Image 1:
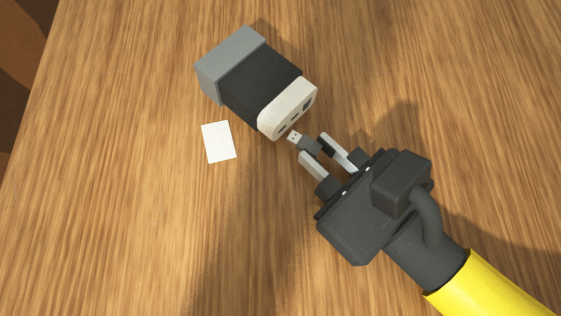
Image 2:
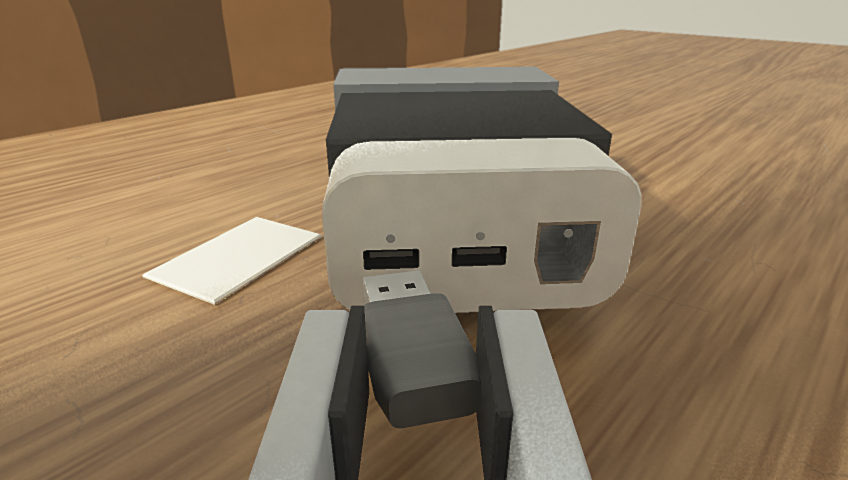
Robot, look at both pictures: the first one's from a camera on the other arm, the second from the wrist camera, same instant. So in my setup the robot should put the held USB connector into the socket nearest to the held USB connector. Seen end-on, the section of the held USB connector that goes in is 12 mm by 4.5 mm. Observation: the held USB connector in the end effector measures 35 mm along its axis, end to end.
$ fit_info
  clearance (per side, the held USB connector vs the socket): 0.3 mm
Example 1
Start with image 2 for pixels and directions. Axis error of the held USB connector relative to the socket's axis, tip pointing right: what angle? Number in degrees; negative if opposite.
-10
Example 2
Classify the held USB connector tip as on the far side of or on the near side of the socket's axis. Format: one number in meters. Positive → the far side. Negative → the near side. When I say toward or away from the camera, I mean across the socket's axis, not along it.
0.000
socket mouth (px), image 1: (282, 128)
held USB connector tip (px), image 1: (289, 134)
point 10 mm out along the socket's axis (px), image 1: (289, 134)
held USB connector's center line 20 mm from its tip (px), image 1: (306, 144)
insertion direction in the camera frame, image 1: [-0.74, -0.63, 0.21]
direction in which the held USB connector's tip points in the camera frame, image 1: [-0.85, -0.51, 0.15]
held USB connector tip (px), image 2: (392, 282)
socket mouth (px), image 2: (391, 259)
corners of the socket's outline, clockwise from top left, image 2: (362, 250), (419, 248), (419, 268), (363, 269)
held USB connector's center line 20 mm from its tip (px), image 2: (413, 341)
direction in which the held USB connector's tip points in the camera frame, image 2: [-0.24, -0.45, 0.86]
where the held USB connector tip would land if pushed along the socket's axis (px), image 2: (391, 258)
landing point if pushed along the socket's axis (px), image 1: (282, 128)
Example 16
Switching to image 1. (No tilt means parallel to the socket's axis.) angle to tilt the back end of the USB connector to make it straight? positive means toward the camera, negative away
+4°
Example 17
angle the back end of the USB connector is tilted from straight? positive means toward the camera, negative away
-4°
